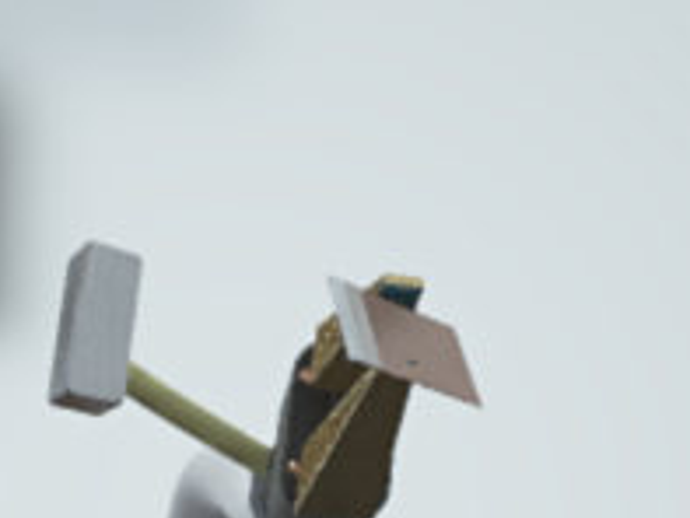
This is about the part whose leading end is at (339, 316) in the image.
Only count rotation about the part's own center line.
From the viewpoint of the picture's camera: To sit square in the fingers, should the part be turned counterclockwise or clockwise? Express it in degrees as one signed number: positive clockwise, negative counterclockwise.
+27

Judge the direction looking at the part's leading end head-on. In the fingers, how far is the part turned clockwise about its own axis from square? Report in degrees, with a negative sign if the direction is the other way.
-27
